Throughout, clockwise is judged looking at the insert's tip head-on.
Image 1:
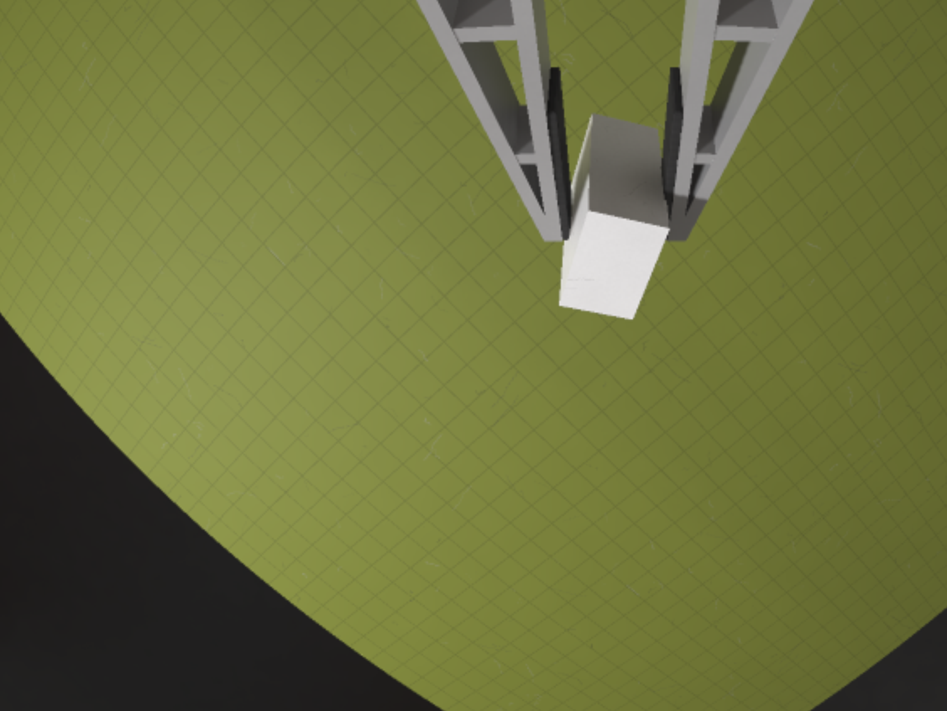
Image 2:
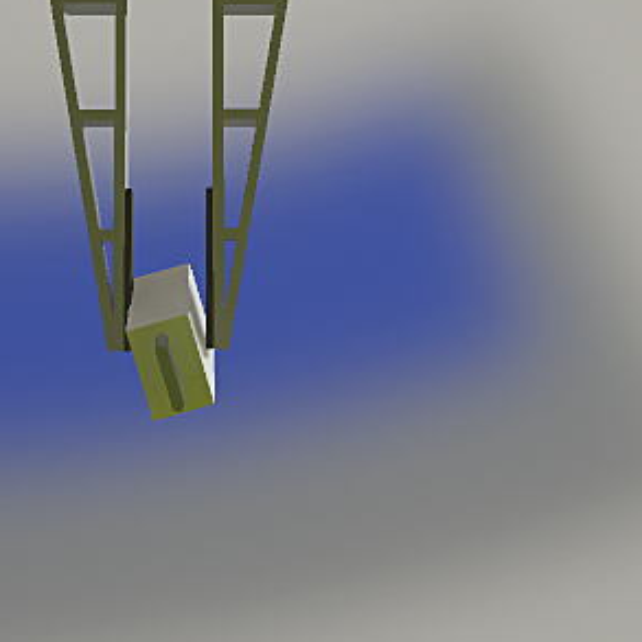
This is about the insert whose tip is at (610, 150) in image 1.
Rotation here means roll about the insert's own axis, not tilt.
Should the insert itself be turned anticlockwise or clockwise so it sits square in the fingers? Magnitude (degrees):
15 degrees clockwise
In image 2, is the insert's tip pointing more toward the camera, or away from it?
toward
